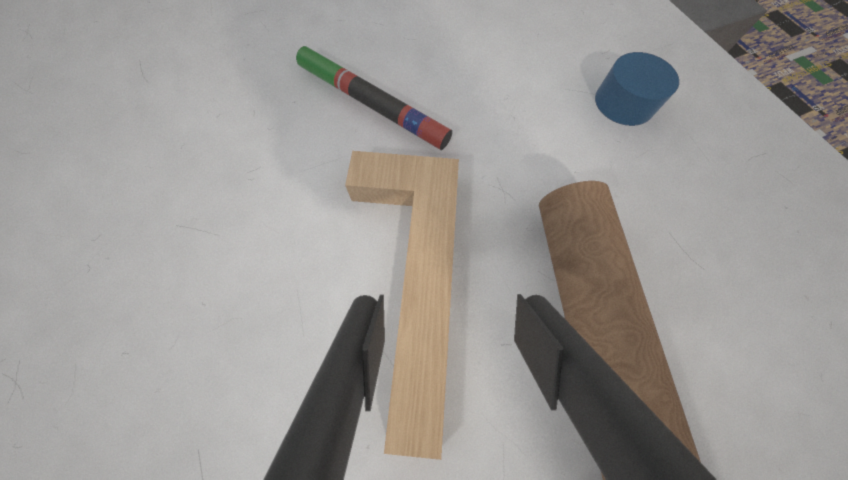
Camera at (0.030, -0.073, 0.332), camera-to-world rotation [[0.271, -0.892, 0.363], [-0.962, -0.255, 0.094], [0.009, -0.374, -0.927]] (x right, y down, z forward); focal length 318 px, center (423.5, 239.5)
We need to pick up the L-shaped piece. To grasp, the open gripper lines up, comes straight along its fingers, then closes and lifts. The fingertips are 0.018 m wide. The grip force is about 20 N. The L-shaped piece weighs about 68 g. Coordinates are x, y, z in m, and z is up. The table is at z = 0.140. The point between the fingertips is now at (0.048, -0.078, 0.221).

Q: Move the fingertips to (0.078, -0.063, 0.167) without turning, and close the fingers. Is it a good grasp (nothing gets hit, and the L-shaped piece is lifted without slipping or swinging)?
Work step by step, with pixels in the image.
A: Open fingertips: (385, 271) and (469, 271)
Their height above the table: 0.027 m
Way in: clear.
Between the pads: nothing. They close 0.002 m short of it.
Answer: No.

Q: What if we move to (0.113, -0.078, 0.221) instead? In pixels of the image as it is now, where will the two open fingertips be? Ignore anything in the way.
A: (433, 166) and (540, 166)

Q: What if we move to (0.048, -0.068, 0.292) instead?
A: (259, 222) and (580, 222)
